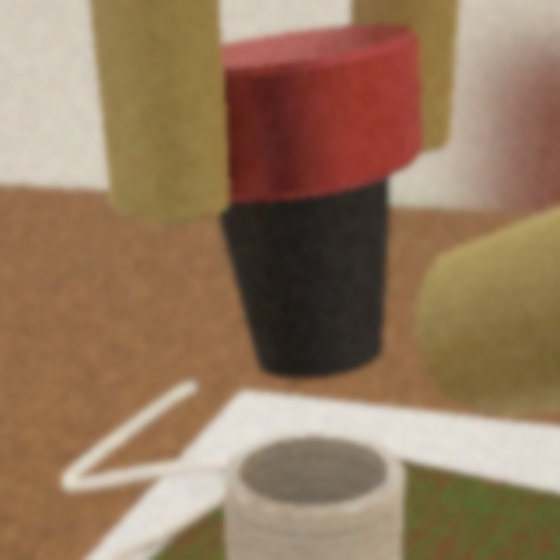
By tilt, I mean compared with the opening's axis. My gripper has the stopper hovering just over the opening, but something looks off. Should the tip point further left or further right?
Further left.
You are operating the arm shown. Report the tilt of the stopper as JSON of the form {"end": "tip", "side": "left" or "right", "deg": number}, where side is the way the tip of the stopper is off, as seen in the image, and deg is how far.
{"end": "tip", "side": "right", "deg": 6}
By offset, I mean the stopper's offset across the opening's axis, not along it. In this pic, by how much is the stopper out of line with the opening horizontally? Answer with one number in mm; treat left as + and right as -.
-1 mm
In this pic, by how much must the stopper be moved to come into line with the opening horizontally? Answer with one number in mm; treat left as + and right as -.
+1 mm
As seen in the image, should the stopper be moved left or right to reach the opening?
Left
